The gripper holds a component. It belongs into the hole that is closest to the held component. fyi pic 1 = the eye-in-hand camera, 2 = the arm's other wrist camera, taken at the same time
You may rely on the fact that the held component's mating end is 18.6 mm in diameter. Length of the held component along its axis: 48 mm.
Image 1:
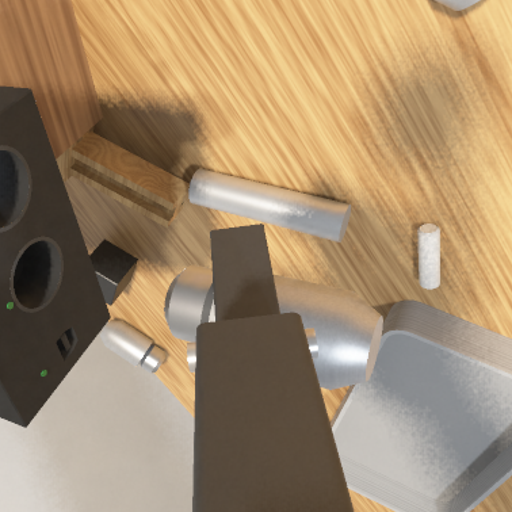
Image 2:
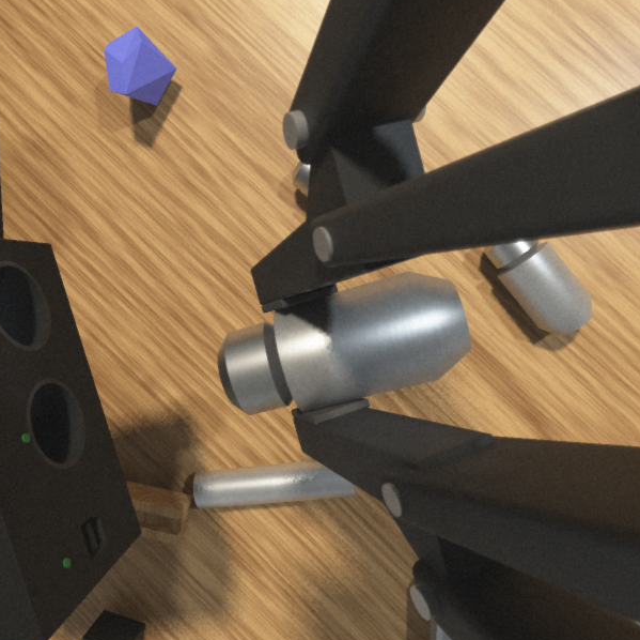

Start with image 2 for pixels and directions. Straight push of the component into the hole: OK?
Not yet. Move the component 3.5 mm to the near side. Then slide it straight in.
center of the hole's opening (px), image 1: (38, 274)
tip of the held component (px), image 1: (177, 299)
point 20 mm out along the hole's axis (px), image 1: (97, 290)
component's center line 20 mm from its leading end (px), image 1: (252, 317)
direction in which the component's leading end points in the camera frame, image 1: [-0.88, -0.20, 0.42]
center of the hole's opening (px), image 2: (58, 422)
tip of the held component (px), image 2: (229, 376)
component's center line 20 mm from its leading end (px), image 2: (318, 352)
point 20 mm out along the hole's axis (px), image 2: (134, 403)
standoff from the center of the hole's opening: 41.8 mm
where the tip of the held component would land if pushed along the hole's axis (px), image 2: (66, 418)
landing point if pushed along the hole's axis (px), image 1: (46, 266)
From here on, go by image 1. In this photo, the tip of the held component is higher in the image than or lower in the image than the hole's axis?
higher
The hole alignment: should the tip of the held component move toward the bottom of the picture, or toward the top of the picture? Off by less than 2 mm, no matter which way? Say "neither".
down
